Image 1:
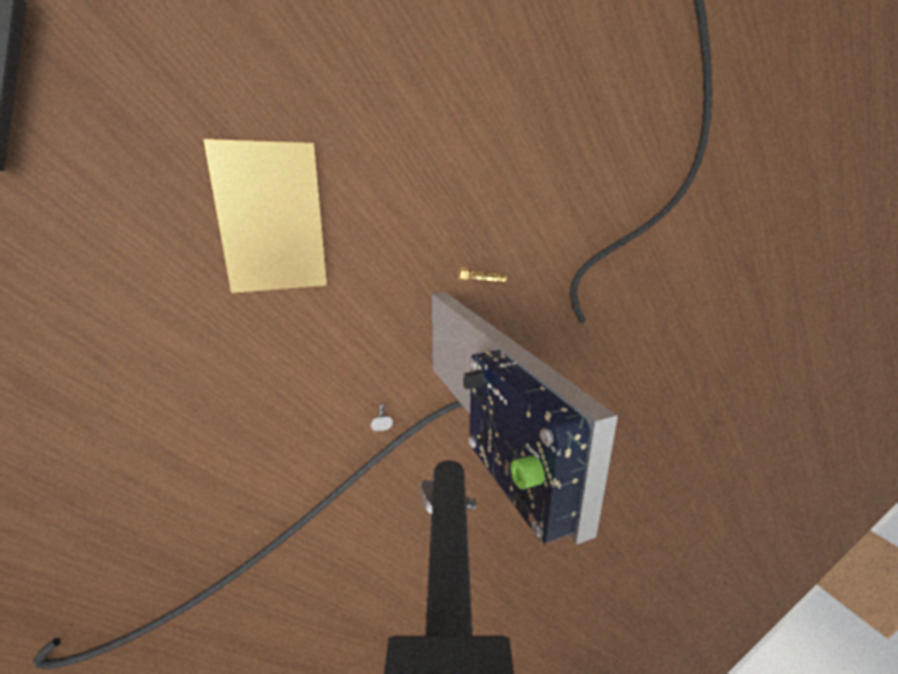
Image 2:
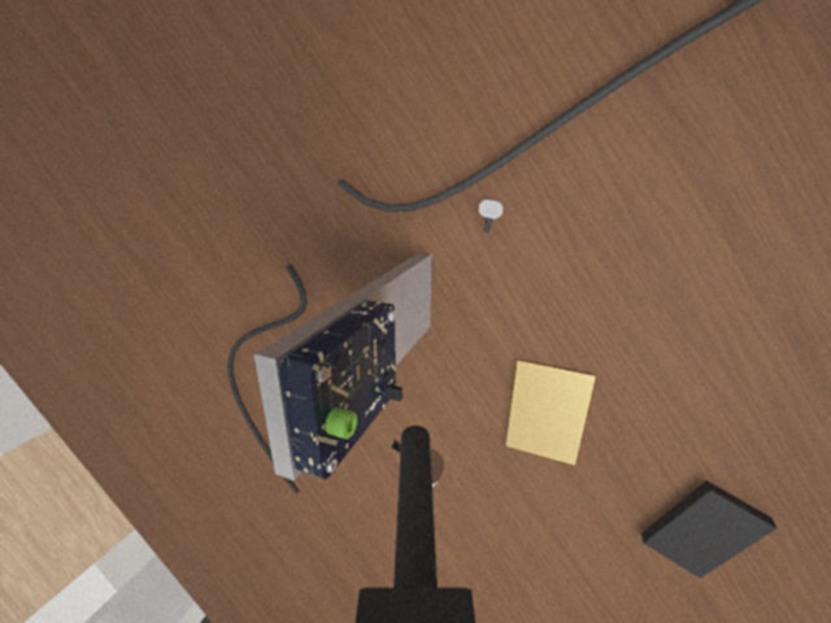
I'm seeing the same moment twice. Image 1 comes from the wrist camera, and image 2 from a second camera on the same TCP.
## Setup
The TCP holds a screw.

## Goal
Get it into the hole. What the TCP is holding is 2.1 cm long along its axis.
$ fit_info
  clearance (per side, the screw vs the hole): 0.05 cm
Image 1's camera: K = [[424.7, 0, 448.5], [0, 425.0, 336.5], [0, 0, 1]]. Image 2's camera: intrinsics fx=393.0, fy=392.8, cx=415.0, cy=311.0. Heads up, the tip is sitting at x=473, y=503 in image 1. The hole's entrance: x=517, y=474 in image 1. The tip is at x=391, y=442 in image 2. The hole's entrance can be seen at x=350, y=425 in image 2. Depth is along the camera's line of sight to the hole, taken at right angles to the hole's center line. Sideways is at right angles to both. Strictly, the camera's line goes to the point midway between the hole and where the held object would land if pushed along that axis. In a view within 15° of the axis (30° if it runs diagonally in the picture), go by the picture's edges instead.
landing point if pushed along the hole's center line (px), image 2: x=343, y=429
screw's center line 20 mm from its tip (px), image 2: x=438, y=474
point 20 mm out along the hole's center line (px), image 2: x=397, y=438
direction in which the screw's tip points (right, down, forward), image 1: [0.84, 0.31, 0.44]
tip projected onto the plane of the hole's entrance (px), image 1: x=524, y=488
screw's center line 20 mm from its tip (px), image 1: x=423, y=495
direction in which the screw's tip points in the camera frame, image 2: [-0.84, -0.53, 0.10]

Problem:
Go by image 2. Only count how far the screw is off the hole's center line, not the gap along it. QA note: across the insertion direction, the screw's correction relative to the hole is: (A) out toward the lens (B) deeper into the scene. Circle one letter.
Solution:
B

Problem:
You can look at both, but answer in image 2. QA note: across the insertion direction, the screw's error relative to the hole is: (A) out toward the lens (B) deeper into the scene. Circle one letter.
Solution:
A

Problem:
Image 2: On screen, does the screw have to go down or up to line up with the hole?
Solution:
Up

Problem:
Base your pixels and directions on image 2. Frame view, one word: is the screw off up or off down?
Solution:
down

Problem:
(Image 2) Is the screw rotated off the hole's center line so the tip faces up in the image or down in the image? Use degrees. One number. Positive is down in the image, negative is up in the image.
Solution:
-17

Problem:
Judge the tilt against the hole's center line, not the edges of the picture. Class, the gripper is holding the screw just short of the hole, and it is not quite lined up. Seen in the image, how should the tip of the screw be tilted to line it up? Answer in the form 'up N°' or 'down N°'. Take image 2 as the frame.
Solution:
down 17°

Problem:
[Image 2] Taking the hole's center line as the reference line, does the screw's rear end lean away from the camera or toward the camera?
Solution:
away

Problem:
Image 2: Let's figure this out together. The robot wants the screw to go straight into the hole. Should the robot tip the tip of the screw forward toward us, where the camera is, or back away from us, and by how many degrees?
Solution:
Back away from us, 21 degrees.
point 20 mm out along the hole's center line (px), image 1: x=468, y=489

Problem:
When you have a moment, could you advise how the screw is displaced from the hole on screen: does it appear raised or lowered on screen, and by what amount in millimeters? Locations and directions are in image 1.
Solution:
Lowered, 5.1 mm
